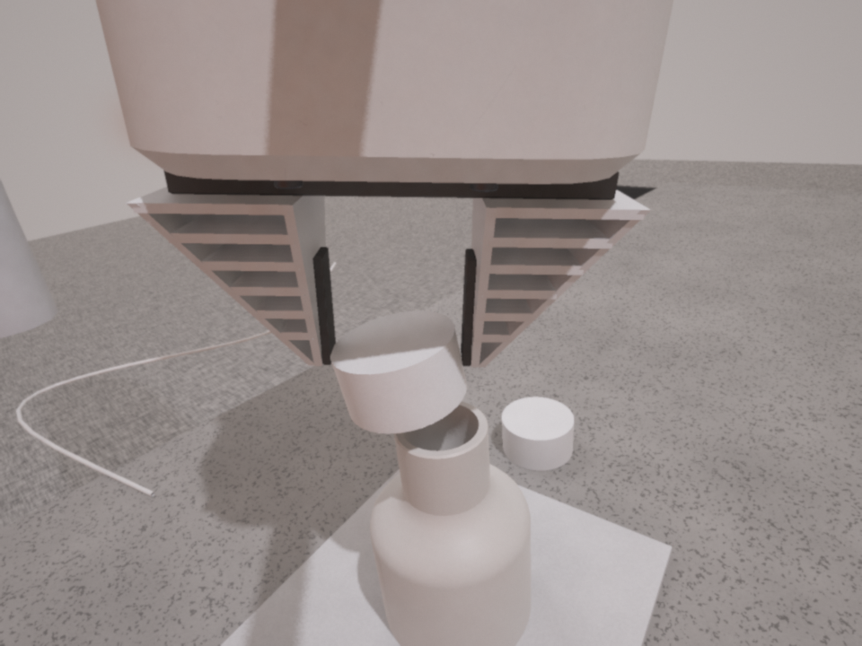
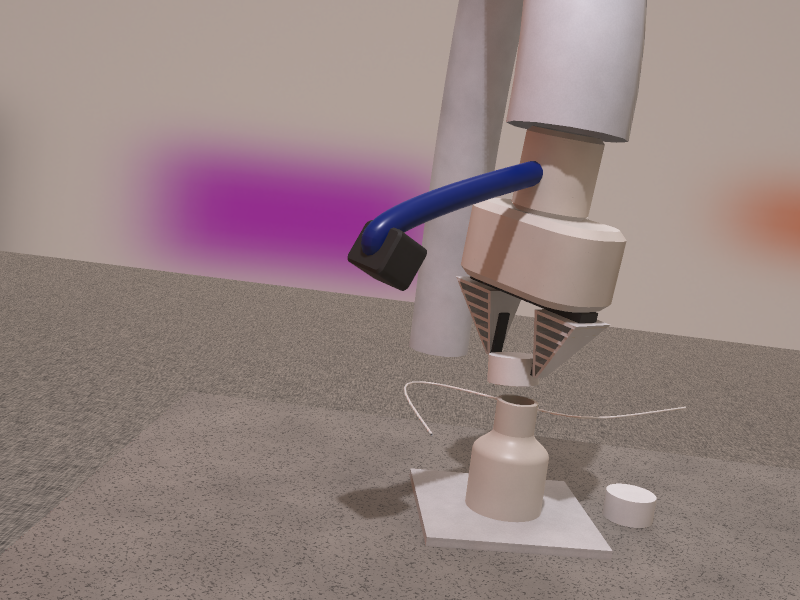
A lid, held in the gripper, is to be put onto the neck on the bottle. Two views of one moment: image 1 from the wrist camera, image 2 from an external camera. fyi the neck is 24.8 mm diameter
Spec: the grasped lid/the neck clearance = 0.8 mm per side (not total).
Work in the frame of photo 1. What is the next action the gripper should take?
Tilt the lid's rear end 7 degrees to the right, pivoting on its leading end. Move the lid 8 mm to the right and 3 mm toward the viewer. Then push it straight on.
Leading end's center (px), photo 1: (407, 395)
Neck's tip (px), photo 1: (440, 425)
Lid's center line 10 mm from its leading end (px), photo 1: (398, 362)
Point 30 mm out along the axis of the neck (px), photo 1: (430, 323)
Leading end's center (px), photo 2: (513, 382)
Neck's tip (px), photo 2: (517, 400)
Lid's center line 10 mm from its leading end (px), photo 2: (513, 366)
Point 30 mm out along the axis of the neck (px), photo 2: (524, 351)
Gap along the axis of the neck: 9 mm
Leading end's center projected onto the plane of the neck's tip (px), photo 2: (511, 396)
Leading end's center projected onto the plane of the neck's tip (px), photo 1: (411, 422)
